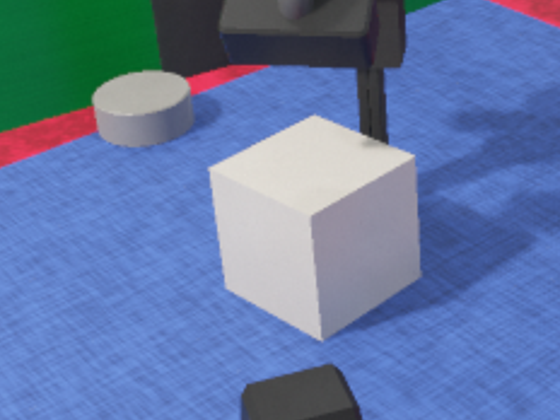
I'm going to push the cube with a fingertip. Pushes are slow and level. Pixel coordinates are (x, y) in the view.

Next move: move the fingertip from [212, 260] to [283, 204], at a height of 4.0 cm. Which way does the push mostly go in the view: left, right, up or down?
right

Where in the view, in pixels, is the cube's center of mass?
[317, 224]

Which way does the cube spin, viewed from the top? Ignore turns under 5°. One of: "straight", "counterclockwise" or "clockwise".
clockwise
